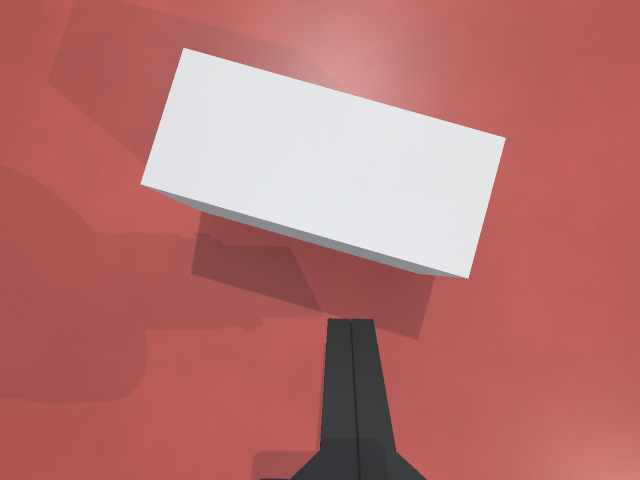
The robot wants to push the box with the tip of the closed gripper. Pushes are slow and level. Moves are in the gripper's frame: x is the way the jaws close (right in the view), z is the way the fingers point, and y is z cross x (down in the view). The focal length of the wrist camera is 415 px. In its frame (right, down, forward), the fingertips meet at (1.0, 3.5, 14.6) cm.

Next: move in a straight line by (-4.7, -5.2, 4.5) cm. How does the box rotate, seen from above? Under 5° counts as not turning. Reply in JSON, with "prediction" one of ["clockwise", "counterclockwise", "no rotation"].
{"prediction": "clockwise"}

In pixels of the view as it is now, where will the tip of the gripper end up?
(220, 144)

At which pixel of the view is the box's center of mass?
(323, 181)

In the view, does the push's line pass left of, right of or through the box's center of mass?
Left of it

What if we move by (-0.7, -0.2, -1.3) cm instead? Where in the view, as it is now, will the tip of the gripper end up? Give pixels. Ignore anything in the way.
(329, 368)

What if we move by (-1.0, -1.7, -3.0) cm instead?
(321, 386)

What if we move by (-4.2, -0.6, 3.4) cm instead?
(243, 261)

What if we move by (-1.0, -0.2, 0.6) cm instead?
(320, 322)

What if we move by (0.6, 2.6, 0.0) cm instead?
(360, 382)
